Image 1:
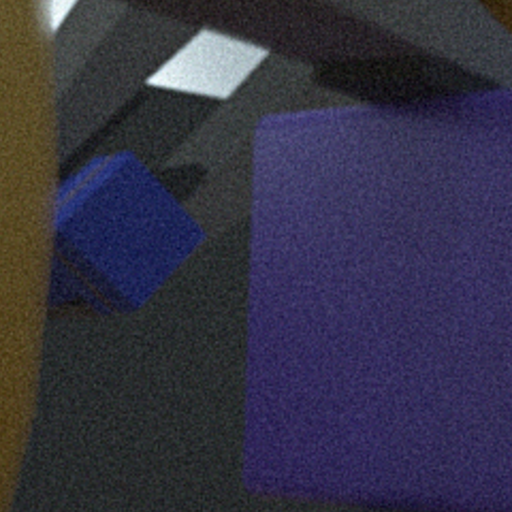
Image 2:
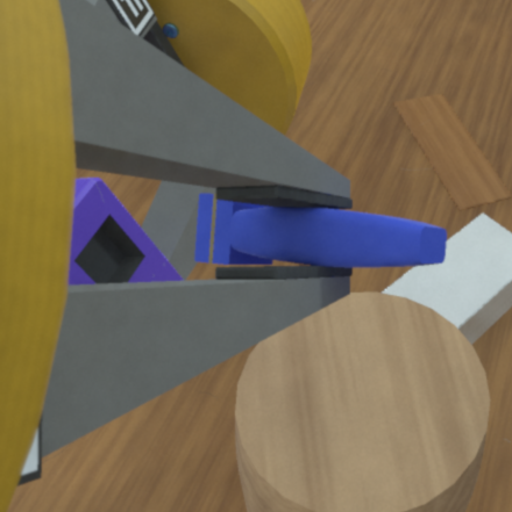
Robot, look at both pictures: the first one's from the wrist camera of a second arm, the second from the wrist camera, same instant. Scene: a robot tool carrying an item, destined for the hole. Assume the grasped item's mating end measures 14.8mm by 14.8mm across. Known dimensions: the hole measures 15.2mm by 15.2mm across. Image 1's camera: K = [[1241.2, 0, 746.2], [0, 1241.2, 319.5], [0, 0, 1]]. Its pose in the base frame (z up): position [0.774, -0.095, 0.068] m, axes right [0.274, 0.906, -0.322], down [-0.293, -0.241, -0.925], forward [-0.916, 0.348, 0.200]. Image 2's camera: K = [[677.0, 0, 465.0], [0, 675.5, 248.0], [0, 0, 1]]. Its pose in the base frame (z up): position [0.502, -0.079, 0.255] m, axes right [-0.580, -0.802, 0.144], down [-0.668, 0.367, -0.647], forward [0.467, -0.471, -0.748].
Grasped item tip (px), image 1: (135,231)
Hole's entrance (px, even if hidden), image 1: (333,266)
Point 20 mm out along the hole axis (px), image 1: (220,269)
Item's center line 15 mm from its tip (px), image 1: (76,239)
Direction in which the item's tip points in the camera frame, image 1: [0.82, -0.03, -0.57]
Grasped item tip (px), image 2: (219,228)
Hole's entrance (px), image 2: (112,258)
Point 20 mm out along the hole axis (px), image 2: (180,256)
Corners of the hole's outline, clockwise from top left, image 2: (109,213), (145,256), (114,302), (73,260)
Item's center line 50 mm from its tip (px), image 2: (420,244)
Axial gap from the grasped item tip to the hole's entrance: 31.6 mm
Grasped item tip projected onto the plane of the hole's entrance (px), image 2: (108,233)
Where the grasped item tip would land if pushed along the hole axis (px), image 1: (310,223)
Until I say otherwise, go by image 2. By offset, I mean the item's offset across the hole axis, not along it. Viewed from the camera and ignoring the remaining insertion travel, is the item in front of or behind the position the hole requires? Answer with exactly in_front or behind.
in_front
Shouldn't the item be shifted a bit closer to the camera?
No
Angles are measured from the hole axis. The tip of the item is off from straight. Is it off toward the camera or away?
away
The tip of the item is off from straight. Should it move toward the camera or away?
toward
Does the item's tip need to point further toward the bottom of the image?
Yes
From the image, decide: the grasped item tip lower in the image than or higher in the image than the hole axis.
Higher
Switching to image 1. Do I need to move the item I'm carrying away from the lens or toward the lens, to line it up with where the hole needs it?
I need to move it away from the lens.
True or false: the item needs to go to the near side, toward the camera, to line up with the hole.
False
